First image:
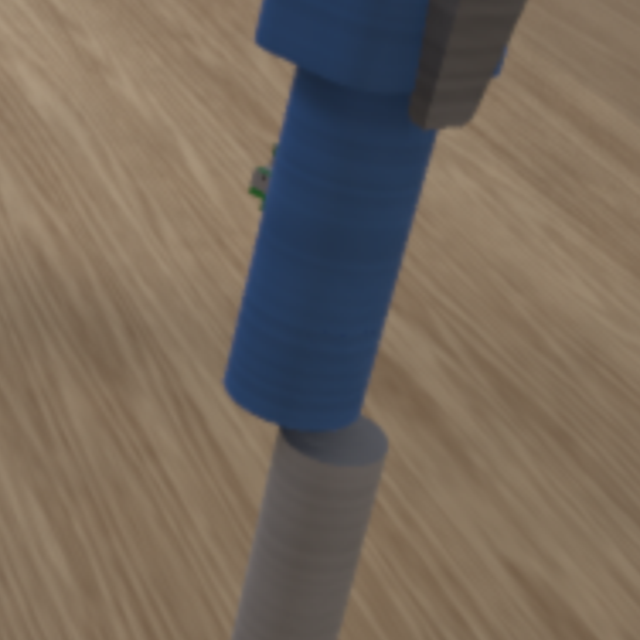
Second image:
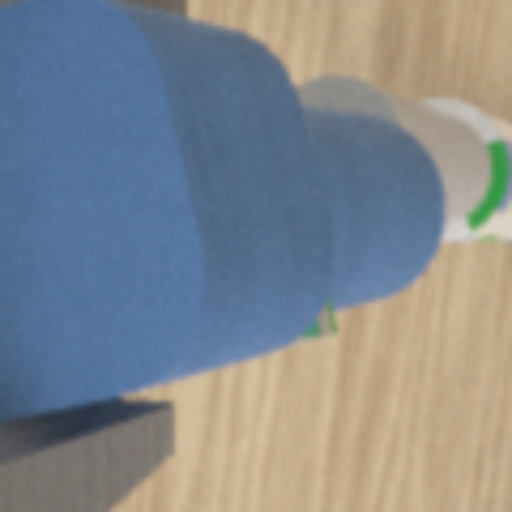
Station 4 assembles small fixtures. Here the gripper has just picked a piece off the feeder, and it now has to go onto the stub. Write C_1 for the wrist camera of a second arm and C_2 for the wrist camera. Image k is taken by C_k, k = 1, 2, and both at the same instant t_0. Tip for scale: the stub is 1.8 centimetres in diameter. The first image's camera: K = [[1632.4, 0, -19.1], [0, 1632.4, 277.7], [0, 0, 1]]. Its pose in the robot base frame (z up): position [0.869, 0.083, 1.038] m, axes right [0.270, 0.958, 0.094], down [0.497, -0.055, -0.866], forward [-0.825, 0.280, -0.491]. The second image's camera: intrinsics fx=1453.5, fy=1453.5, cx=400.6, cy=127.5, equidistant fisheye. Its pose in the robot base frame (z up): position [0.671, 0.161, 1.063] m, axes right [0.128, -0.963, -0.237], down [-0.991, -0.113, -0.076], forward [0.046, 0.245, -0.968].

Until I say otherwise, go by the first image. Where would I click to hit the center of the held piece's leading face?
(291, 395)

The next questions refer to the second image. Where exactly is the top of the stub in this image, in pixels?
(333, 146)

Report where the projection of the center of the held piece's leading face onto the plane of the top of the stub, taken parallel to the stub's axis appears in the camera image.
(363, 209)

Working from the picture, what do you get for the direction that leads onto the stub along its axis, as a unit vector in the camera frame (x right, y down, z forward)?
[0.24, 0.08, 0.97]

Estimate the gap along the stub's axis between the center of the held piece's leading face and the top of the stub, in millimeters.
3.2 mm

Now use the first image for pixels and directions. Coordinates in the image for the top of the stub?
(333, 434)

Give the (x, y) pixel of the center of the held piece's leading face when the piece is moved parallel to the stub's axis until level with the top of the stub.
(287, 411)

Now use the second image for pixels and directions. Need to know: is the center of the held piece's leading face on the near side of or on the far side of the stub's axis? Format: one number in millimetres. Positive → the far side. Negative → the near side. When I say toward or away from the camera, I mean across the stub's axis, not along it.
-5.1

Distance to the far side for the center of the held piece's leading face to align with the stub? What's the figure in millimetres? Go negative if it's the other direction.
5.1

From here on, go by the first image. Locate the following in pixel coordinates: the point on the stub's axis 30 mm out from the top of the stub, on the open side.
(372, 276)

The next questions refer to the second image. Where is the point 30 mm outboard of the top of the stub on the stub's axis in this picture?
(252, 128)

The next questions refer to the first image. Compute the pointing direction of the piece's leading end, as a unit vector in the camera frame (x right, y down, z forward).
[-0.13, 0.89, 0.44]

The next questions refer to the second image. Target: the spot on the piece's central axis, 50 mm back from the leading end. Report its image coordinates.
(174, 217)

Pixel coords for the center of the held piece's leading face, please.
(356, 208)
